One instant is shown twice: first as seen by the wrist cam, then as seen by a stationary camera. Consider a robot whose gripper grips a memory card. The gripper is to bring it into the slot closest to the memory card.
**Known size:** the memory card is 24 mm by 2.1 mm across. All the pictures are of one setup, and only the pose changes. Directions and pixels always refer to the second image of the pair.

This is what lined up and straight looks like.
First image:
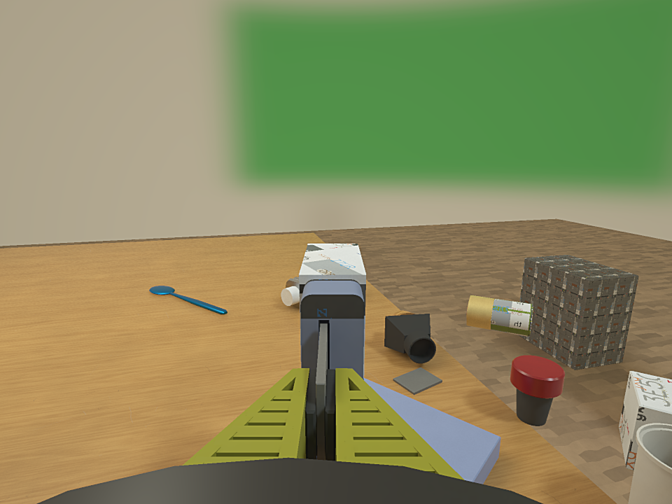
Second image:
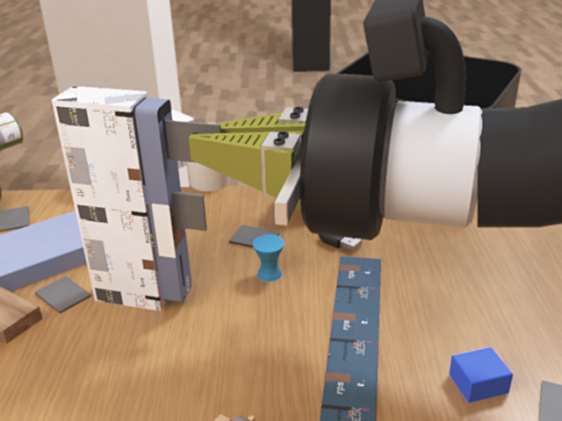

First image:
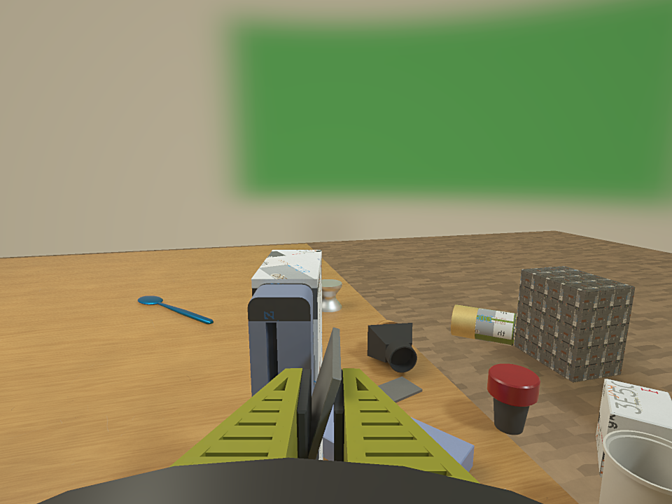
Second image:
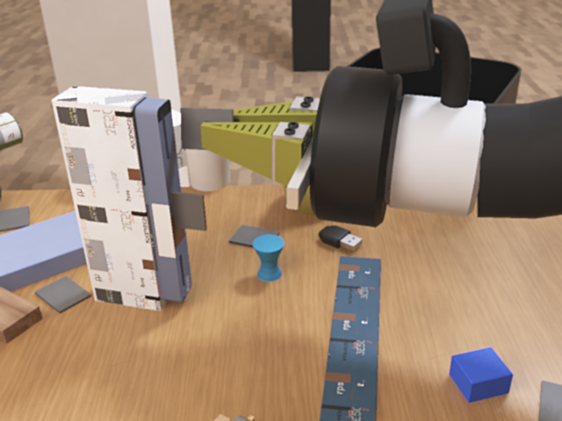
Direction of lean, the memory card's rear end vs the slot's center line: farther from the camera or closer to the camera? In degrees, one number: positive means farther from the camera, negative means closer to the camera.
-1

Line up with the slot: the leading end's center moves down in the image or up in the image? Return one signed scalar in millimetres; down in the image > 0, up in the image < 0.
7.4

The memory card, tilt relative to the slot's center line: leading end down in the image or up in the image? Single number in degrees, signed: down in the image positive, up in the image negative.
2
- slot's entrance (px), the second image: (165, 139)
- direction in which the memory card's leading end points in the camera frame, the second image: [-0.97, -0.07, 0.25]
